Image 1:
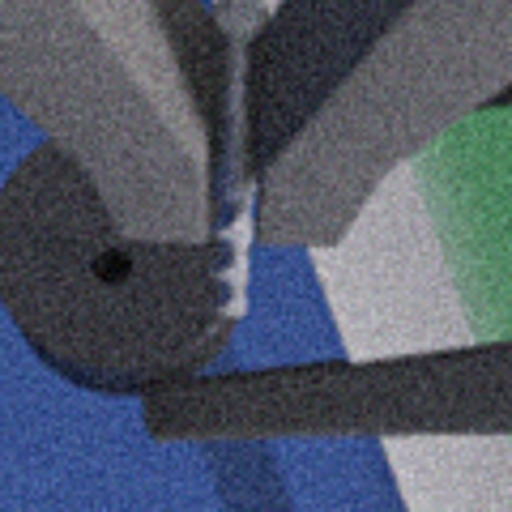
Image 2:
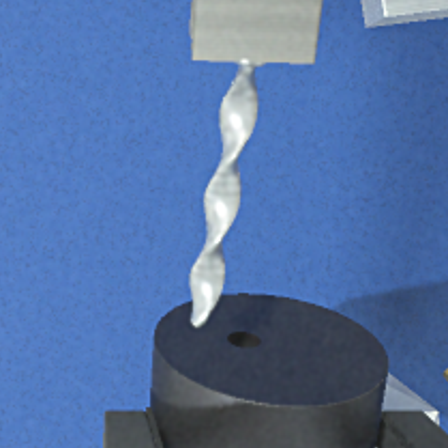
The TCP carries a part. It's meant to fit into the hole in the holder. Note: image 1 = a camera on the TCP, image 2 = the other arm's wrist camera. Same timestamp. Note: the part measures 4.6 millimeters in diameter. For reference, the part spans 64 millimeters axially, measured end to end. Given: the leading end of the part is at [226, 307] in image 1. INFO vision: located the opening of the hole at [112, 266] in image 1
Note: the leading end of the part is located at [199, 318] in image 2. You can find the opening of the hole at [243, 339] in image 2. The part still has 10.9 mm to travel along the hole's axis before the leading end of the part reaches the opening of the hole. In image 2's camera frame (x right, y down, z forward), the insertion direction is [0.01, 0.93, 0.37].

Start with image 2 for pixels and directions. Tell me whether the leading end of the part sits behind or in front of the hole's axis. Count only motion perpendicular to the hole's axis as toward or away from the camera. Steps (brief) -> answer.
Image 2: leading end at [199, 318], hole at [243, 339]
Image 1: leading end at [226, 307], hole at [112, 266]
Let g be the gap along the axis, d the offset away from image 2's camera, and s the offset to the right in image 2
s ≈ -6.5 mm
In image 2 it looks 2.1 mm out along the axis: 0.88 g + 0.47 d + 0.01 s = 2.1
In image 1 it looks 12.1 mm across the axis (right is positive): -0.92 d + 0.38 s = 12.1
Solving: g = 10.9 mm, d = -15.8 mm
Final answer: In front
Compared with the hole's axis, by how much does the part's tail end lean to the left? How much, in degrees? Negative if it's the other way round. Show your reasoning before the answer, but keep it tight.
Leading end at [199, 318]
30 mm back along its center line: [239, 104]
If it were straight, that would be at [215, 102]
The difference has a component of 24.3 px to the right
At about 8.29 px/mm, that's 24.3 / 8.29 = 2.9 mm
Its tail end leans asin(2.9 / 30) = 6° that way, so its leading end points to the left
Final answer: -6
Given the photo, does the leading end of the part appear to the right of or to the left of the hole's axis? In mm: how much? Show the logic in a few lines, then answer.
Leading end at [199, 318], hole at [243, 339]
Gap along the axis ≈ 10.9 mm
Pushed straight in, it lands at [193, 388]
Its miss has a component of 45.5 px to the left
Scale that way ≈ 7.01 px/mm
Offset = 45.5 / 7.01 = 6.5 mm
Final answer: Left, 6.5 mm
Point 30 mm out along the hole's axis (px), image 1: [91, 188]
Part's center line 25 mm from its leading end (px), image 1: [230, 224]
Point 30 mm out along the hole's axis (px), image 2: [262, 152]
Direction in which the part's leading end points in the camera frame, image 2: [-0.09, 0.92, 0.39]
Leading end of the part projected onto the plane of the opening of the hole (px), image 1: [225, 328]
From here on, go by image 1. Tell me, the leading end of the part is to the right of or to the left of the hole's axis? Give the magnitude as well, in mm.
Right, 13.6 mm
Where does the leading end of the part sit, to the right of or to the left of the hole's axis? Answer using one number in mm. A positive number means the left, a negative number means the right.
-13.6
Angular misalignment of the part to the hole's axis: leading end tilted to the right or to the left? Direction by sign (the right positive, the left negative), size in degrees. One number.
-1
